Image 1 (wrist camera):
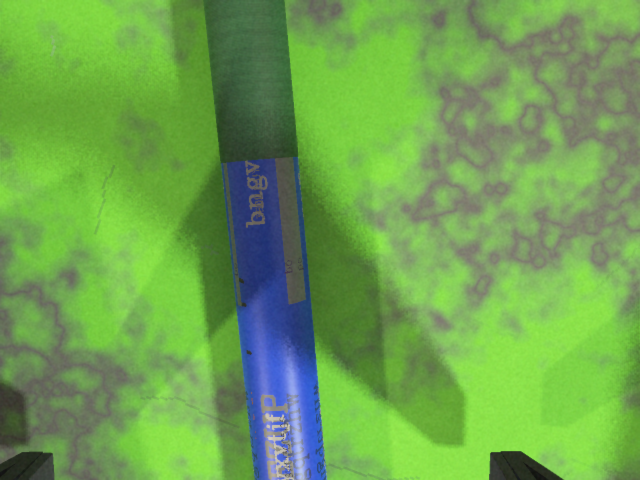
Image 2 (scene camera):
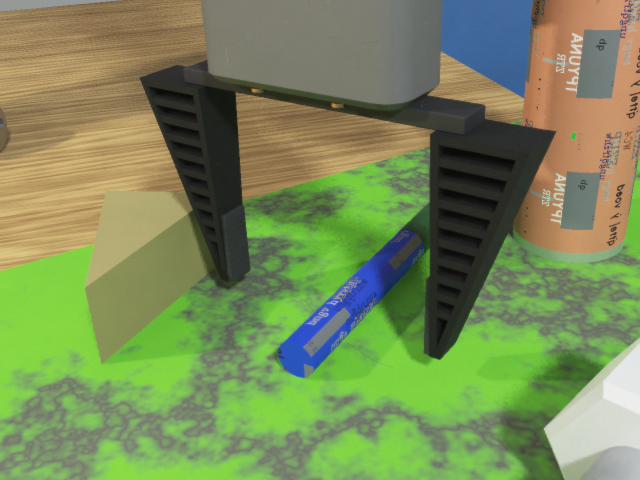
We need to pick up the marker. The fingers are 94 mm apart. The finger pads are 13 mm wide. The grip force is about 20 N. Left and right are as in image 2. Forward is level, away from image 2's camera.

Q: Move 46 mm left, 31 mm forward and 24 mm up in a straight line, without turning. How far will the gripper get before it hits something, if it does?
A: About 16 mm
